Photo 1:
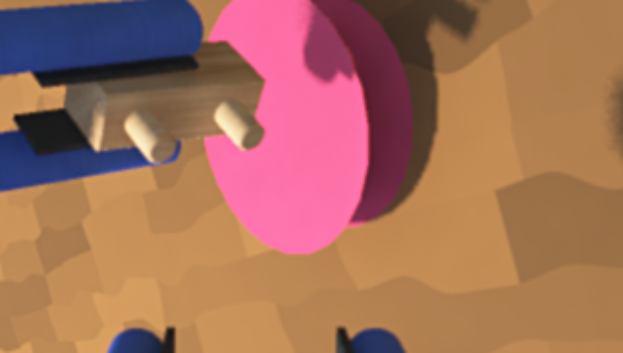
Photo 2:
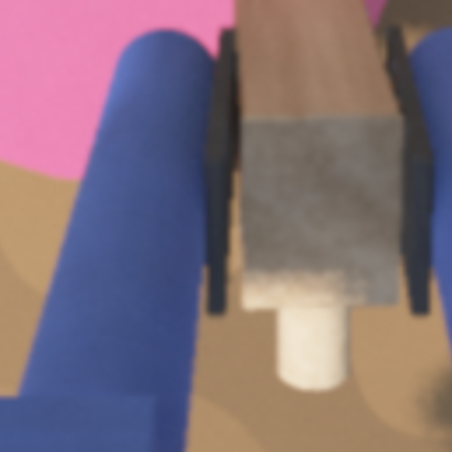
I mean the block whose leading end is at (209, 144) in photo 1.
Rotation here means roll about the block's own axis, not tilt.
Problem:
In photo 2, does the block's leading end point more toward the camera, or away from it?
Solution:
away
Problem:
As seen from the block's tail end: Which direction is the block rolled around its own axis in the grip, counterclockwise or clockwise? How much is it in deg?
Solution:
2° counterclockwise
